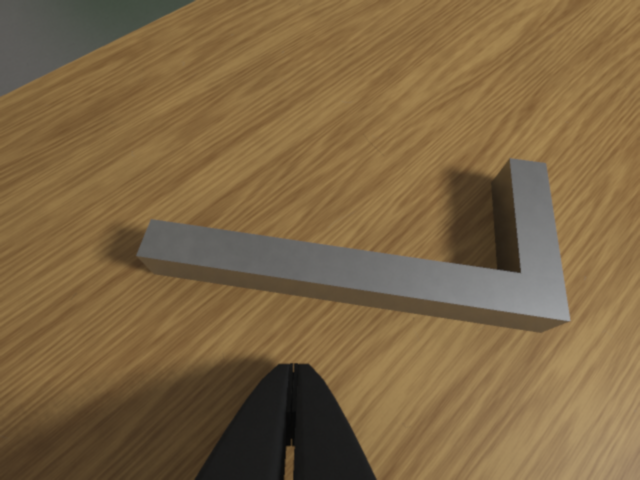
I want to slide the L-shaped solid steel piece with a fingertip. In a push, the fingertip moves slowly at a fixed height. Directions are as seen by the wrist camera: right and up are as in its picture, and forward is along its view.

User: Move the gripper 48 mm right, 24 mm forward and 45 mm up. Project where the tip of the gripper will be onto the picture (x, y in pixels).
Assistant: (408, 254)

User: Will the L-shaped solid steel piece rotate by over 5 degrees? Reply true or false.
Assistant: false
